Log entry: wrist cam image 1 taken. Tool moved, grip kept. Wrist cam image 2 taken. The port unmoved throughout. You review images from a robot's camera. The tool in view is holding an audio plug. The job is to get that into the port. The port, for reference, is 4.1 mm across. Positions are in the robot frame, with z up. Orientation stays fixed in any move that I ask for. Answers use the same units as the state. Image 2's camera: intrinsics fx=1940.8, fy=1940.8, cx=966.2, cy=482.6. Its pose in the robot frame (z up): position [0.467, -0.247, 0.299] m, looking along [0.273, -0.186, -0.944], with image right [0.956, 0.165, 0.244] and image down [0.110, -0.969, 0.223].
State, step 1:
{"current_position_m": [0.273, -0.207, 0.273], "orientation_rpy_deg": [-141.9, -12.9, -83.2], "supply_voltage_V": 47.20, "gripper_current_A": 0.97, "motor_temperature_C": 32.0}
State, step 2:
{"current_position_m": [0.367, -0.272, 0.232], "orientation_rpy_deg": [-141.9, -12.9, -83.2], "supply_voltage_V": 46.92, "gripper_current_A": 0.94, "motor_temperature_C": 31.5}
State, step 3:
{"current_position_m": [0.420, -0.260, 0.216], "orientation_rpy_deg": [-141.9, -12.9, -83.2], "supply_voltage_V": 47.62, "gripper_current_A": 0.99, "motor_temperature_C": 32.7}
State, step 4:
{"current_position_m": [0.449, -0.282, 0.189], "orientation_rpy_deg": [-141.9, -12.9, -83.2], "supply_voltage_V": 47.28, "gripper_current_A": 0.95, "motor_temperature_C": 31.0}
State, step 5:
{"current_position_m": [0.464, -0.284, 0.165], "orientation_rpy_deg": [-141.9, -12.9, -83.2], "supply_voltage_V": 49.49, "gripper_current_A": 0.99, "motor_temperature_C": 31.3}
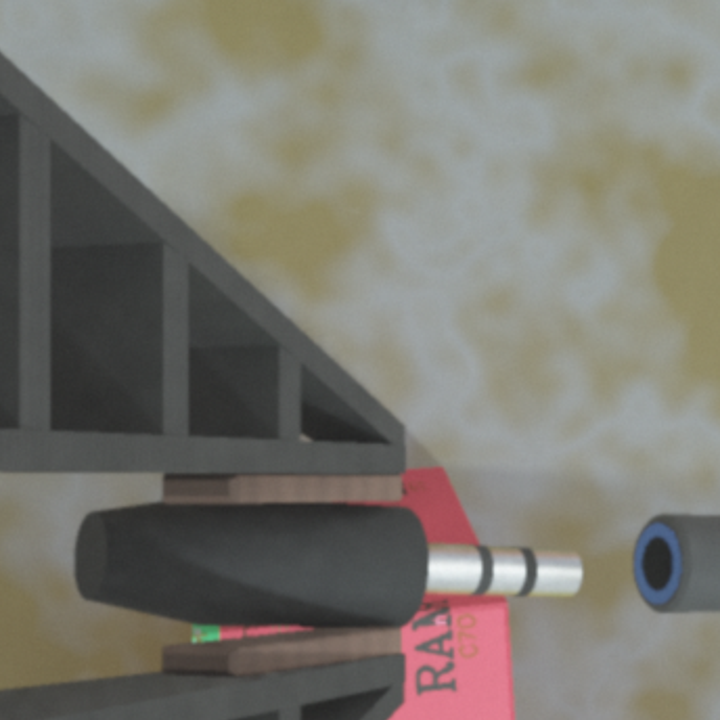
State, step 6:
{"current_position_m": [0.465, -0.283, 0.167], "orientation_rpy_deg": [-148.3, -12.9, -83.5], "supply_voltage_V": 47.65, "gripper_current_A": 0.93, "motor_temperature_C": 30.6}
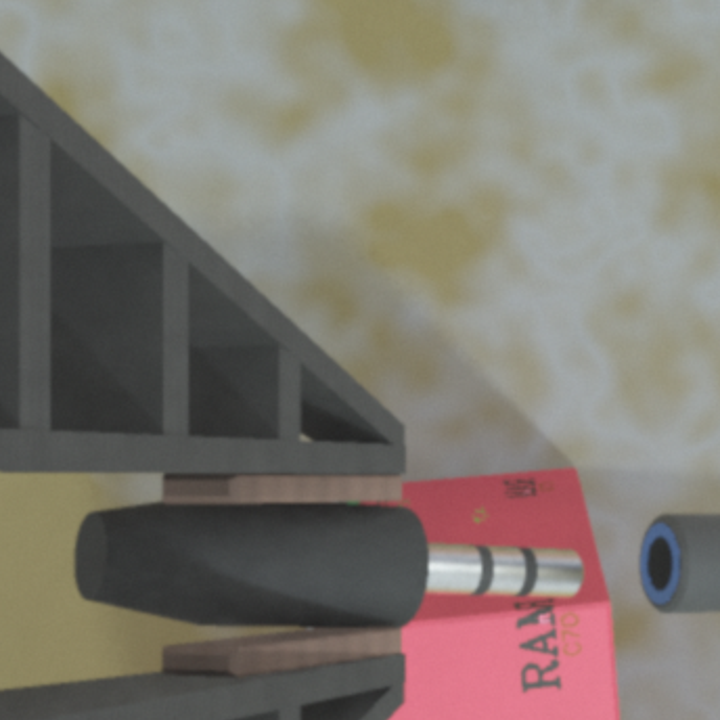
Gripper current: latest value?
0.93 A

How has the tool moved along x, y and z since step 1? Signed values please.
[0.192, -0.076, -0.106]
